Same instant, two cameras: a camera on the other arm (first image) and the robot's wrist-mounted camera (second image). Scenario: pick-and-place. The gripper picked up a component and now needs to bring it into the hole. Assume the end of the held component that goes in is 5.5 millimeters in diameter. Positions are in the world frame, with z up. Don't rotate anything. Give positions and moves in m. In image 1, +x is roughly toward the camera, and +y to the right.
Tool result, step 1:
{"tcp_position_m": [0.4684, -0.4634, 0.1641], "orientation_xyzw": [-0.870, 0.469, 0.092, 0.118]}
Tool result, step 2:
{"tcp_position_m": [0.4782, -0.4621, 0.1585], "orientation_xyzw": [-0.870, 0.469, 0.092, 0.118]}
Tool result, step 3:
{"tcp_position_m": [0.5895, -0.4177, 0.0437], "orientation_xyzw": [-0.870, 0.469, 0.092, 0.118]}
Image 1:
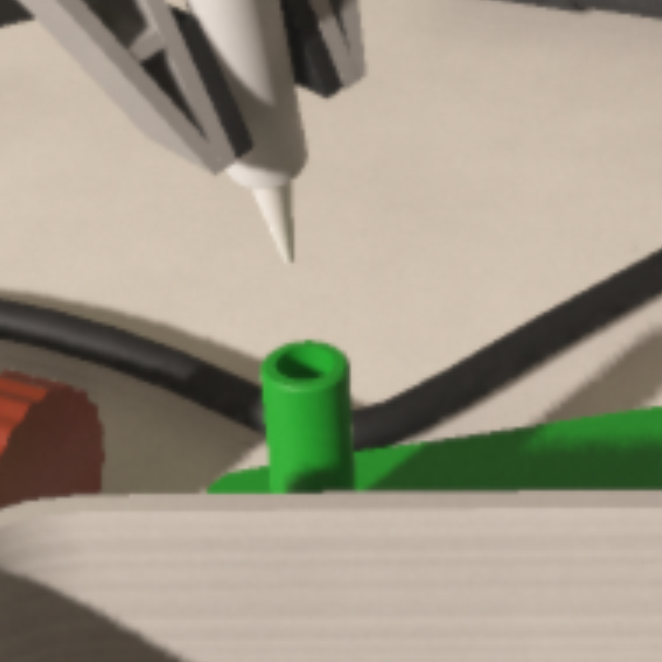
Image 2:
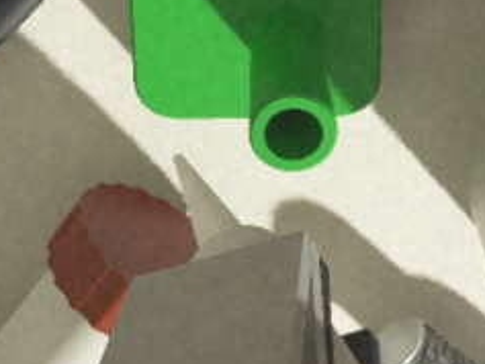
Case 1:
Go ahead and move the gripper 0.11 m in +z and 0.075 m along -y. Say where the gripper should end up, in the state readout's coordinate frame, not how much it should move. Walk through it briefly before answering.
Now at [0.5895, -0.4177, 0.0437]
Move by [0.0000, -0.0750, 0.1100]
x: 0.5895 + 0.0000 = 0.5895
y: -0.4177 - 0.0750 = -0.4927
z: 0.0437 + 0.1100 = 0.1537
Answer: [0.5895, -0.4927, 0.1537]
